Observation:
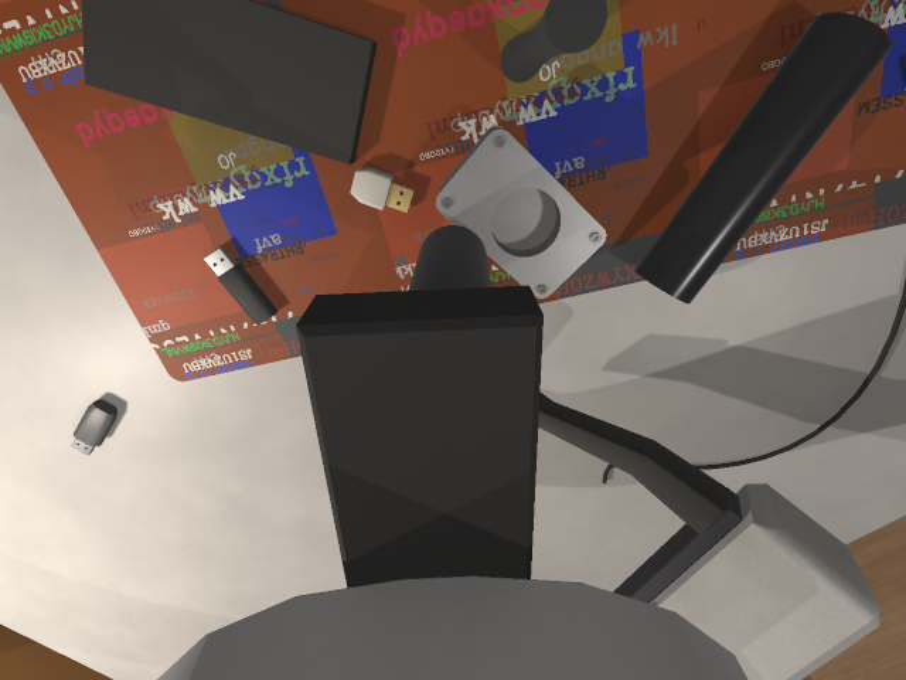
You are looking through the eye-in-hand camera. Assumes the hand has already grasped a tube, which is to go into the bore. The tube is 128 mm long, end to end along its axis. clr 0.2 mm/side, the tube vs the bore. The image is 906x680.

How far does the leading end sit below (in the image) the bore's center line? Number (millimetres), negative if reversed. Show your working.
Leading end at (452, 259), bore at (525, 223)
Gap along the axis ≈ 7.1 mm
Pushed straight in, it lands at (453, 255)
Its miss has a component of 32.1 px down in the image
Scale that way ≈ 2.06 px/mm
Offset = 32.1 / 2.06 = 15.6 mm
Answer: 15.6
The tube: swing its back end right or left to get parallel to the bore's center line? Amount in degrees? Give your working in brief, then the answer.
Leading end at (452, 259)
30 mm back along its center line: (451, 280)
If it were straight, that would be at (451, 280)
The difference has a component of 0.0 px right
At about 2.38 px/mm, that's 0.0 / 2.38 = 0.0 mm
Its back end leans asin(0.0 / 30) = 0° that way
Answer: 0°
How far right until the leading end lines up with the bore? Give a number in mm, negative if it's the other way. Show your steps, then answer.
Leading end at (452, 259), bore at (525, 223)
Gap along the axis ≈ 7.1 mm
Pushed straight in, it lands at (453, 255)
Its miss has a component of 71.7 px left
Scale that way ≈ 2.08 px/mm
Offset = 71.7 / 2.08 = 34.5 mm
Answer: 34.5
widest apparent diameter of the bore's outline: 72 px
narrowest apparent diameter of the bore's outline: 67 px
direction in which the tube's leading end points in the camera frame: [0.02, -0.44, 0.90]
